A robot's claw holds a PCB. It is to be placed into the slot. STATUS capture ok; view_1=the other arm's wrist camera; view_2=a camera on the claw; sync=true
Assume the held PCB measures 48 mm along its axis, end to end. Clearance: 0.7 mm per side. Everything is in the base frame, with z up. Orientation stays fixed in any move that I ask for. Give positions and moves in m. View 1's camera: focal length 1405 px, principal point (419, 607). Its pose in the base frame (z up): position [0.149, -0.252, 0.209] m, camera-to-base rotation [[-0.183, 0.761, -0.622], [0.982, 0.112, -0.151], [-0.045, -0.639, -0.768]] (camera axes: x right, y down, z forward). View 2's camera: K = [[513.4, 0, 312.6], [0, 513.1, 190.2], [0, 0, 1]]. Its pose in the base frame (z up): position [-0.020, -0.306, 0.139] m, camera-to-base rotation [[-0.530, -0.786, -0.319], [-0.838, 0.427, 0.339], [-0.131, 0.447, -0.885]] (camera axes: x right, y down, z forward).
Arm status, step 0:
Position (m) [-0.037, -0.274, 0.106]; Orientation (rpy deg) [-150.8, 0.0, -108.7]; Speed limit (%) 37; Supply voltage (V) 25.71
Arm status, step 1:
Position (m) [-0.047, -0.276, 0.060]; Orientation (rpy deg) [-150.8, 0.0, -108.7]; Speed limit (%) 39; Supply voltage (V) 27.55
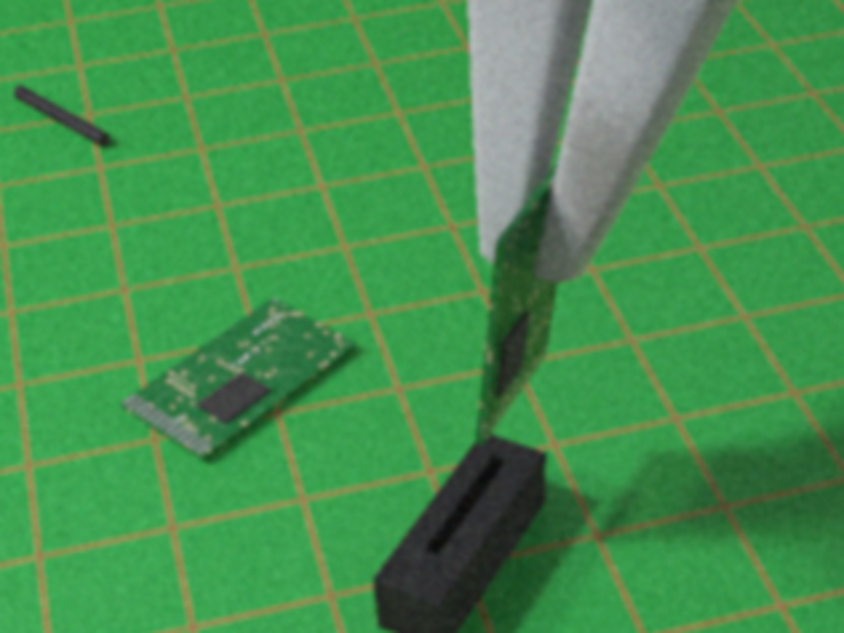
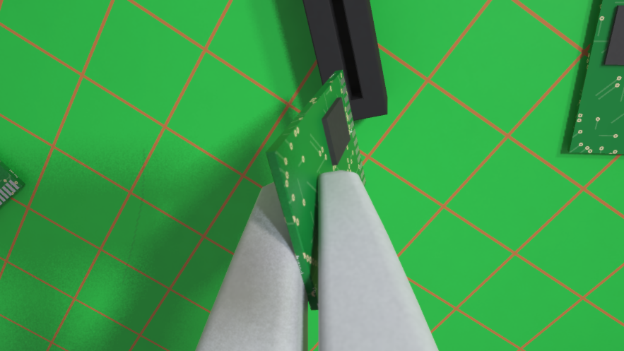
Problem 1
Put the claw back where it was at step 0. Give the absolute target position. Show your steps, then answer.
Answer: Now at [-0.047, -0.276, 0.060]
Move by [0.010, 0.002, 0.046]
x: -0.047 + 0.010 = -0.037
y: -0.276 + 0.002 = -0.274
z: 0.060 + 0.046 = 0.106
Answer: [-0.037, -0.274, 0.106]
